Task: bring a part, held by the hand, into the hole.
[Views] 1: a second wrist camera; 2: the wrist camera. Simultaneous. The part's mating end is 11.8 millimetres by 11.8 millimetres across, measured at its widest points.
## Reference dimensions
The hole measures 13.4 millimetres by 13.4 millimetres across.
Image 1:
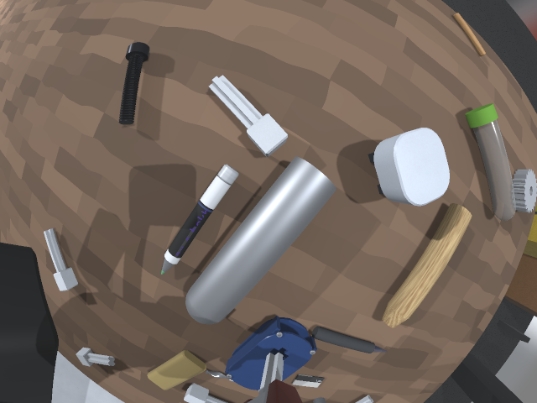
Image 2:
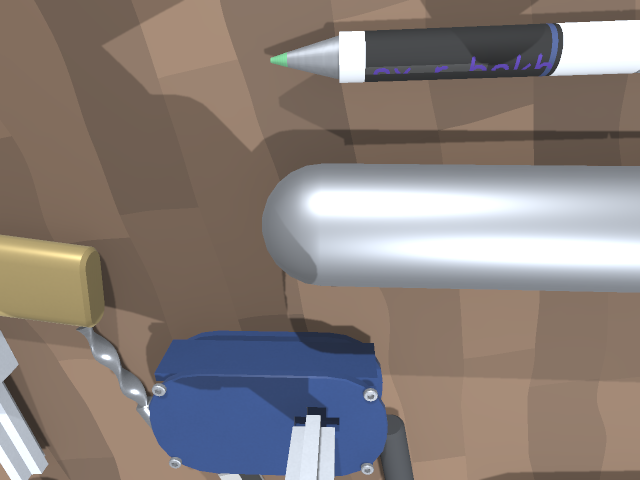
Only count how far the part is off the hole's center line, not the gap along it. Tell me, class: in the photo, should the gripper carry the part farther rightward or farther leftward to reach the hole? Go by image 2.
It should carry it farther rightward.
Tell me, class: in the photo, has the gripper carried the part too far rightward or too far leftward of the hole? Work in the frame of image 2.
It has carried it too far leftward.
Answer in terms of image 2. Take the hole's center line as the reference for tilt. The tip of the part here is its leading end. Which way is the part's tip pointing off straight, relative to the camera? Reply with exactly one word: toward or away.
away
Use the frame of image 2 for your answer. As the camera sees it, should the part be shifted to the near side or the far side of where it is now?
the far side
